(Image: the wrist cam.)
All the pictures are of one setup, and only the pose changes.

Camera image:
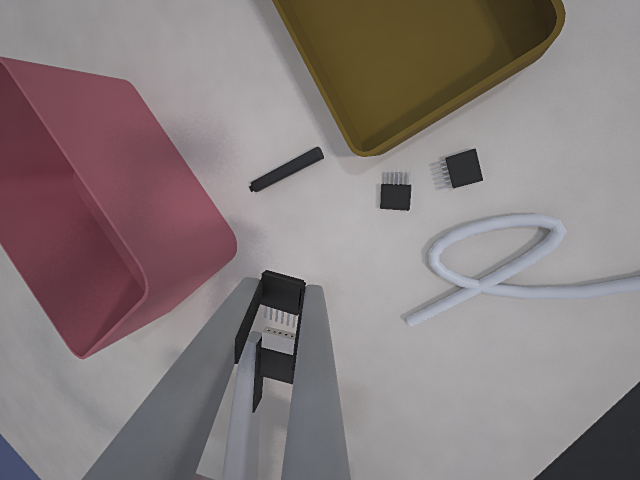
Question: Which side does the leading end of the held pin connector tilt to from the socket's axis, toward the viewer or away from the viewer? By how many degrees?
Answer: 0.1° toward
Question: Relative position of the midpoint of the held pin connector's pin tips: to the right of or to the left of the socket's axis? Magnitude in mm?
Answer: 2 mm left
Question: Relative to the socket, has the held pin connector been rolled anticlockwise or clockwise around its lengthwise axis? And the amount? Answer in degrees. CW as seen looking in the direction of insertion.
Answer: 7.5° clockwise
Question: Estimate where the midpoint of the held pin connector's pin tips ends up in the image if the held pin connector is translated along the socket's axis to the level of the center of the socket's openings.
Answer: (278,334)
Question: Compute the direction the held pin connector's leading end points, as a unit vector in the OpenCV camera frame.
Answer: [-0.11, 0.93, 0.34]

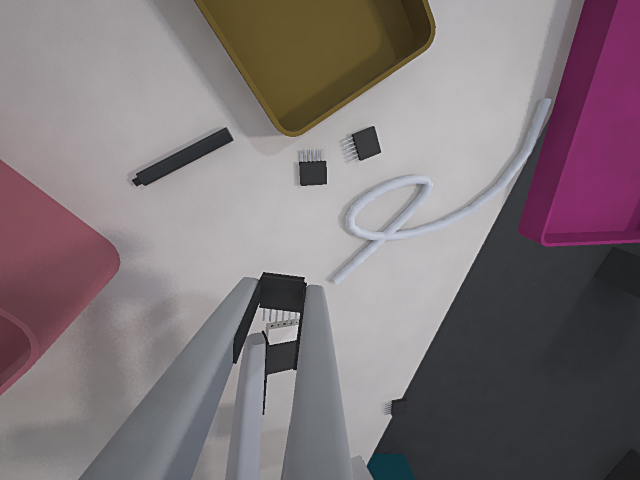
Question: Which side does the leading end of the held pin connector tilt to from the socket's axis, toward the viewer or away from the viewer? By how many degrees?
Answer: 0.1° away
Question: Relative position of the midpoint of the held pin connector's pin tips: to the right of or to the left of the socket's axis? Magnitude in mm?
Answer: 3 mm left
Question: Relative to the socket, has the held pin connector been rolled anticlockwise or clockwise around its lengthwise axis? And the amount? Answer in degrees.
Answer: 26.4° clockwise
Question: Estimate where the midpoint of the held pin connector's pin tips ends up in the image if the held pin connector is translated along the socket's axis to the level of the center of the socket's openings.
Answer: (279,324)
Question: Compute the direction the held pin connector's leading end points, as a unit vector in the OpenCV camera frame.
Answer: [-0.12, 0.93, 0.34]

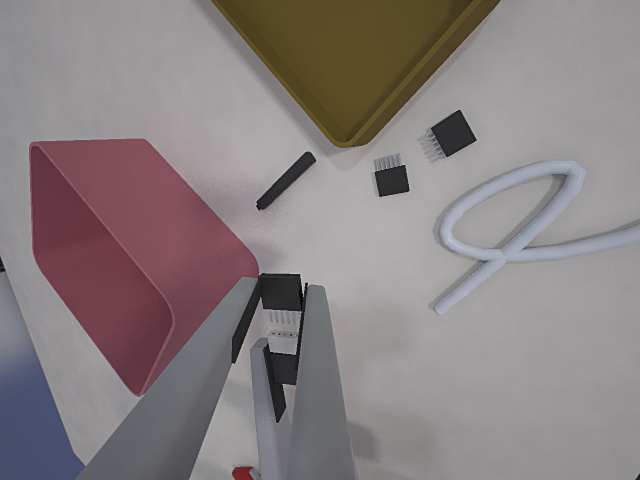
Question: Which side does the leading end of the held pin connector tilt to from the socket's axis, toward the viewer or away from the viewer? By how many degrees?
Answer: 0.0°
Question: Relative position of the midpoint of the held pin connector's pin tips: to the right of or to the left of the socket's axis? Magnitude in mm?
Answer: 0 mm
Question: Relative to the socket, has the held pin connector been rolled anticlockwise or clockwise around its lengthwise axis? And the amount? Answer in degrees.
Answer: 0.0°
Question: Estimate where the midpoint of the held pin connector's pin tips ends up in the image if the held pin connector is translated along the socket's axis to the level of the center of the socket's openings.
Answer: (287,334)
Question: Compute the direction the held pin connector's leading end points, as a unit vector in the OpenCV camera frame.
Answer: [0.11, 0.96, 0.27]

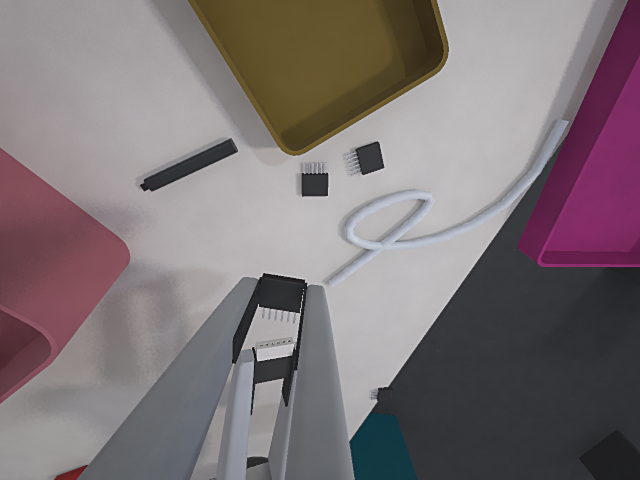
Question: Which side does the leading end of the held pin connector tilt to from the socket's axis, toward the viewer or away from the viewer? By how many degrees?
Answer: 0.3° toward
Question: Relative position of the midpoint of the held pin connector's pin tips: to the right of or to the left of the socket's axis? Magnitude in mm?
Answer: 0 mm
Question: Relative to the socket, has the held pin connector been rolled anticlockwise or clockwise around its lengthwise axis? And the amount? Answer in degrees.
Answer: 23.4° clockwise
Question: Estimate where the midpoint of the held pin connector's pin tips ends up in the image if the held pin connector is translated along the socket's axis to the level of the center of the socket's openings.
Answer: (274,351)
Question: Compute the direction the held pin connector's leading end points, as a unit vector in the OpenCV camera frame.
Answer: [-0.16, 0.88, 0.45]

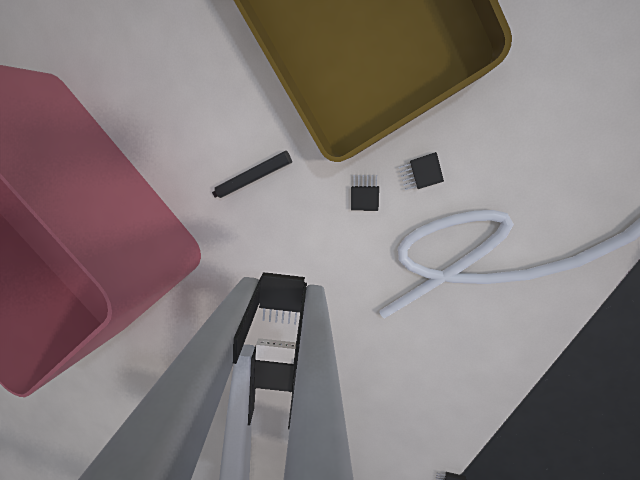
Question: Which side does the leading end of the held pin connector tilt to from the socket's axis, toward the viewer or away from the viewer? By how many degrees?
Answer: 0.0°
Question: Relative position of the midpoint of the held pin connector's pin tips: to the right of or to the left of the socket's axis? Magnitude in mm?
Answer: 0 mm
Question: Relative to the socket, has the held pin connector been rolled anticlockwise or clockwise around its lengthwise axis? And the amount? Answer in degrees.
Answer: 0.0°
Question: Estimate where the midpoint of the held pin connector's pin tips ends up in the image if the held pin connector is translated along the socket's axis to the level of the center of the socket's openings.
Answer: (277,343)
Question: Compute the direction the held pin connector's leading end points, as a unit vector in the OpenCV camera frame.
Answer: [-0.12, 0.93, 0.34]

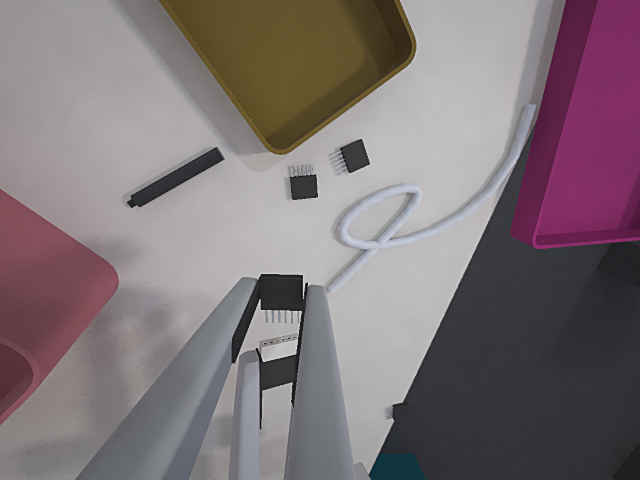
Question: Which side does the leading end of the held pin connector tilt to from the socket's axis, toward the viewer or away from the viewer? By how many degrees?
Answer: 0.6° toward
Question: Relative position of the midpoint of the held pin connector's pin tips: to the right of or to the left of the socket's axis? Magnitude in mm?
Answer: 1 mm right
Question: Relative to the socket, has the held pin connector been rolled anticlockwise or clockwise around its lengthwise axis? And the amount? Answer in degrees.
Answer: 25.6° clockwise
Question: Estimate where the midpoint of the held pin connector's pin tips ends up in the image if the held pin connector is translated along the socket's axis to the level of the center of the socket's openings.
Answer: (281,343)
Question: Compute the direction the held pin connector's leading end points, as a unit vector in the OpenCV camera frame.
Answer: [-0.02, 0.94, 0.34]

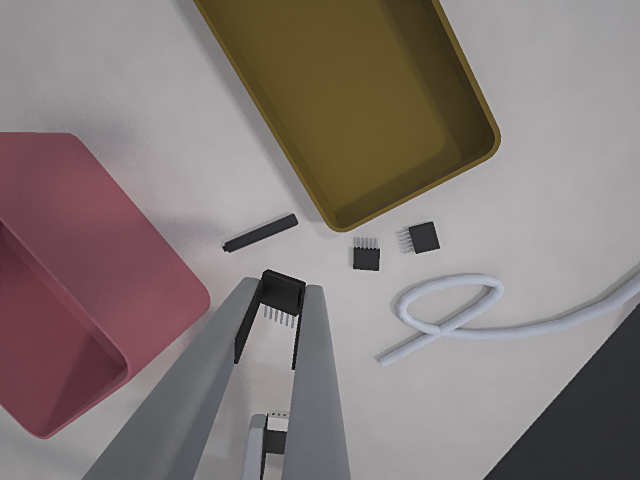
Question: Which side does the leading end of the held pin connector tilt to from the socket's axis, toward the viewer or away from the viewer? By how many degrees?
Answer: 0.1° away
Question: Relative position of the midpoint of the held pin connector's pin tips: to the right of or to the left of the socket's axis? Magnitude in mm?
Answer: 8 mm left
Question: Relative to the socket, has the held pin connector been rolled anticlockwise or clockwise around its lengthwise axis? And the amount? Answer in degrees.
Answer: 23.8° clockwise
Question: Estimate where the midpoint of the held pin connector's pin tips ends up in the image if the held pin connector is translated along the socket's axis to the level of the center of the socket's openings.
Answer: (270,411)
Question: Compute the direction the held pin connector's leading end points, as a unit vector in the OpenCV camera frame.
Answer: [-0.13, 0.93, 0.34]

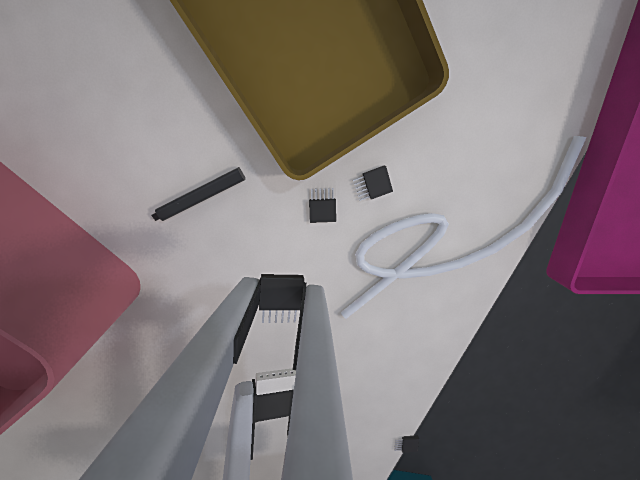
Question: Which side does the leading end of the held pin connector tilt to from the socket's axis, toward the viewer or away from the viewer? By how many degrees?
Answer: 0.2° toward
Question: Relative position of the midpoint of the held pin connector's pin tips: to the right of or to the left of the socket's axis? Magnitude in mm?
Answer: 1 mm left
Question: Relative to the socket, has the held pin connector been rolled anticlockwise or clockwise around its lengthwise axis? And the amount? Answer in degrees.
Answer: 6.3° clockwise
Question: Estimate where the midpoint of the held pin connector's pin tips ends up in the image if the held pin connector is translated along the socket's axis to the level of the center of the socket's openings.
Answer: (274,365)
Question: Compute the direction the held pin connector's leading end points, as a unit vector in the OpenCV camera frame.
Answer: [-0.12, 0.93, 0.34]
